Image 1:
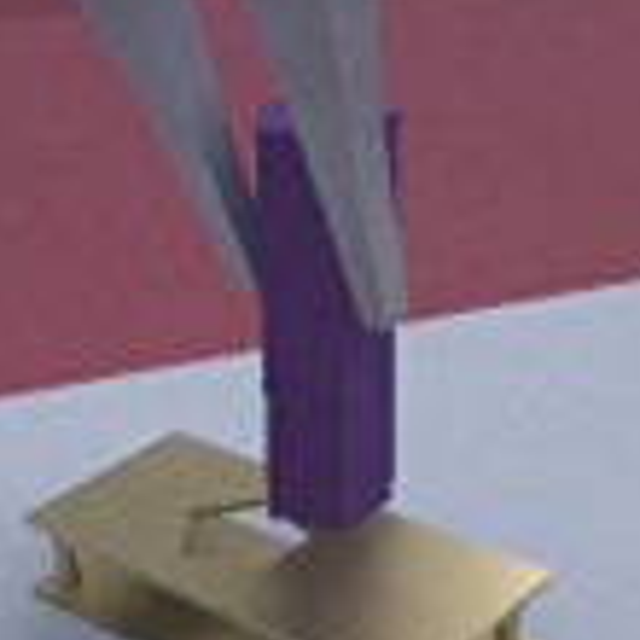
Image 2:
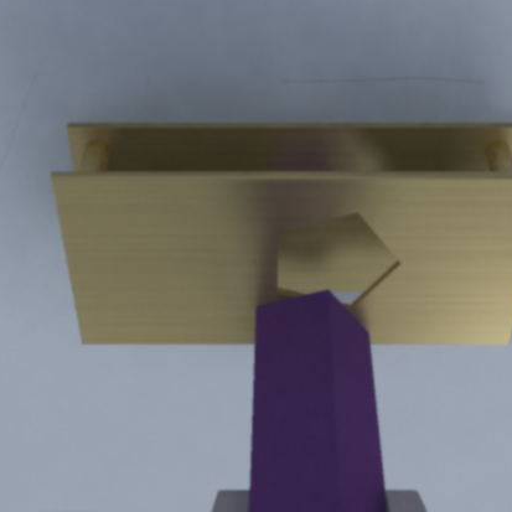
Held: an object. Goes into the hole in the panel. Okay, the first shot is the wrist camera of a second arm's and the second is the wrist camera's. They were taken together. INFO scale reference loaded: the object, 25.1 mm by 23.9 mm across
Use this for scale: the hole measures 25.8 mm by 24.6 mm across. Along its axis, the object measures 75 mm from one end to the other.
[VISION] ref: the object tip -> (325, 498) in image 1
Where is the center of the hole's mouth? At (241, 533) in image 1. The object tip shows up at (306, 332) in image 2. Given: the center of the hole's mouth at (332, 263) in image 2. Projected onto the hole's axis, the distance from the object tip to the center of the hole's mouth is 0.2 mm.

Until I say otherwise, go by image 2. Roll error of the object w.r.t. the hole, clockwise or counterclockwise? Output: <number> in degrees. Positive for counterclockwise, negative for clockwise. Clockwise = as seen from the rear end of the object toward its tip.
0.0

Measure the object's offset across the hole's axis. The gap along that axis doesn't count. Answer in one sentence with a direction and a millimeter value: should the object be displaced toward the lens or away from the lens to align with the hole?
It should be displaced 18.8 mm toward the lens.

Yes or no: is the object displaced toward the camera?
No
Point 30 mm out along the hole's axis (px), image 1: (234, 390)
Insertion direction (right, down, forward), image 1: [0.07, 0.85, 0.52]
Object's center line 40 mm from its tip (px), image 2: (311, 496)
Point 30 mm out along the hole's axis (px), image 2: (341, 378)
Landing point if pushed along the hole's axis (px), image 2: (306, 331)
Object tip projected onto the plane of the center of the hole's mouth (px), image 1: (325, 499)
